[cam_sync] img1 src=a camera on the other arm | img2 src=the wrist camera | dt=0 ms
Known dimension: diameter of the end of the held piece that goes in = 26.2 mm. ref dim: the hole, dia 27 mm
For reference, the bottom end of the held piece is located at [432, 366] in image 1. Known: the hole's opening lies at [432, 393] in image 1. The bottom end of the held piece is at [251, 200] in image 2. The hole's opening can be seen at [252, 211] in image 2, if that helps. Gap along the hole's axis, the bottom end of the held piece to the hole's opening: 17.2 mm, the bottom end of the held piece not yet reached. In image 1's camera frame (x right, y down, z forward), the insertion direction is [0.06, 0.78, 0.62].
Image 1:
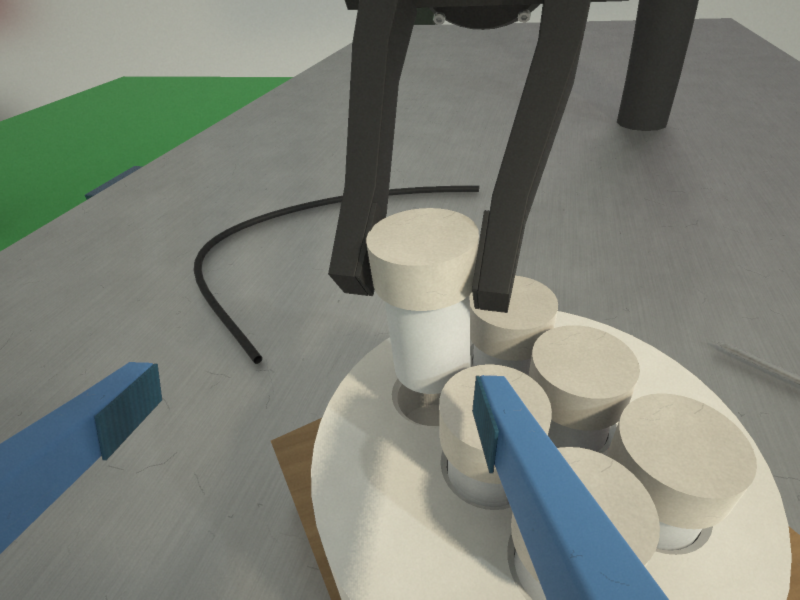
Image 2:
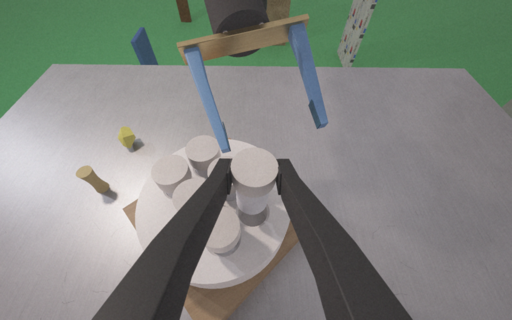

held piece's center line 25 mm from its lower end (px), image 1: [428, 311]
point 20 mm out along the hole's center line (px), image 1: [431, 355]
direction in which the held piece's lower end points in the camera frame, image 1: [0.10, 0.79, 0.61]
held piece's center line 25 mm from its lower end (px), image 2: [253, 186]
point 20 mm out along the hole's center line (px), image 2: [252, 202]
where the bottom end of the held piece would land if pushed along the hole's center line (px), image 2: [251, 208]
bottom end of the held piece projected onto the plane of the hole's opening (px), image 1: [433, 399]
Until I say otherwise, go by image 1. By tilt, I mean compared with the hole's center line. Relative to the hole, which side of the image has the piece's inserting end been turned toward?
Right
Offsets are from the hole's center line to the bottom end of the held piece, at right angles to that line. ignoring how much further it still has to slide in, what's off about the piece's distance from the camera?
it's too close
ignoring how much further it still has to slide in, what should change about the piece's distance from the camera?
make it farther
